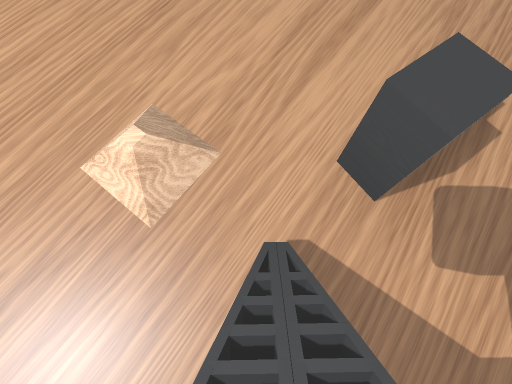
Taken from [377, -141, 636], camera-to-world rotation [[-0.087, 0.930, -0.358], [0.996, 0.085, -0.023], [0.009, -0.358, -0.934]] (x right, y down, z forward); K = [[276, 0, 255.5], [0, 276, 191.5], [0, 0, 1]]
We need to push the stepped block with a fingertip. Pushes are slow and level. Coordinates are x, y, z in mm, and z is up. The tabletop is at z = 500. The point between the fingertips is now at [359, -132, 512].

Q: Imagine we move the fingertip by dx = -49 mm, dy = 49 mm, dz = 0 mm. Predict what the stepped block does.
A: It slides along with almost no turn.
